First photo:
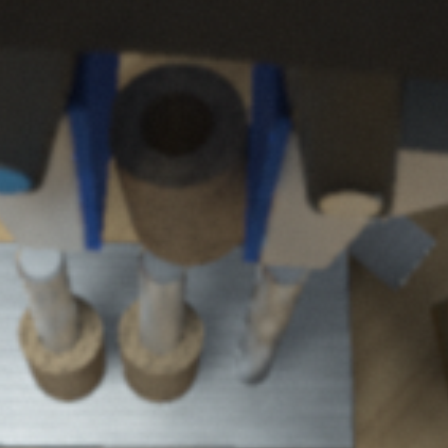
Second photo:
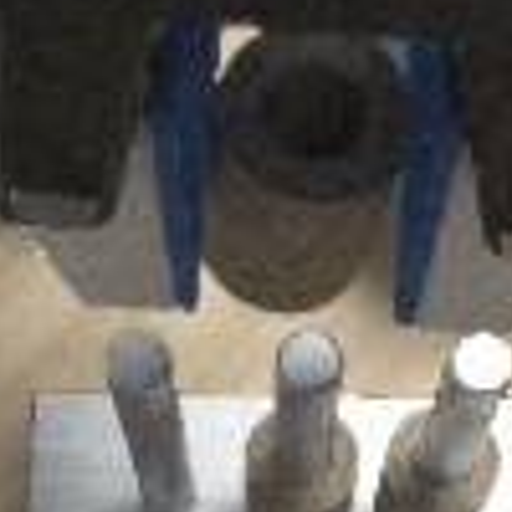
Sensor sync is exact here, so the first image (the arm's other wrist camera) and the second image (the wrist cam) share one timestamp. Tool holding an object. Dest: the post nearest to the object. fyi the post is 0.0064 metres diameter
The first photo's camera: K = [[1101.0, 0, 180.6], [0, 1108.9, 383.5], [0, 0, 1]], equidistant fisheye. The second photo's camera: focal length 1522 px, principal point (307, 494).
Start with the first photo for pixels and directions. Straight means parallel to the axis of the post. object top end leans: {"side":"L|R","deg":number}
{"side":"L","deg":5.8}
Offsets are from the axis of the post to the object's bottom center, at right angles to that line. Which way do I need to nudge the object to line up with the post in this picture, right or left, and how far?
Left, 2.9 mm
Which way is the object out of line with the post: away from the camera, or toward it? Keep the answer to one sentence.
It is out of line toward the camera.
